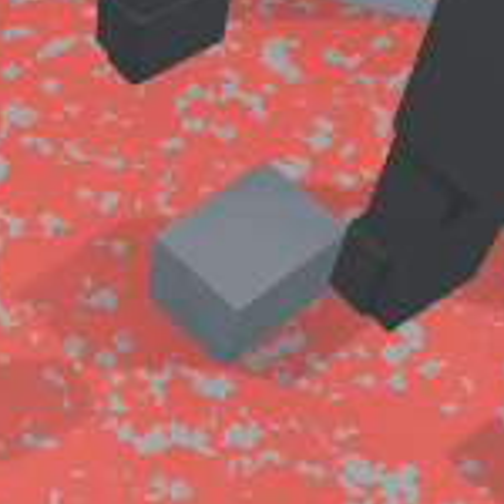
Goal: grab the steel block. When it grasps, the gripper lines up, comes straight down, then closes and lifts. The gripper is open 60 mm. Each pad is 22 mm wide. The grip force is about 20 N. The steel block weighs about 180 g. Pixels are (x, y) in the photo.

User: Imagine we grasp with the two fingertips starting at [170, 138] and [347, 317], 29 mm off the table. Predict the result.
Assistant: The fingers miss it, and close on air.
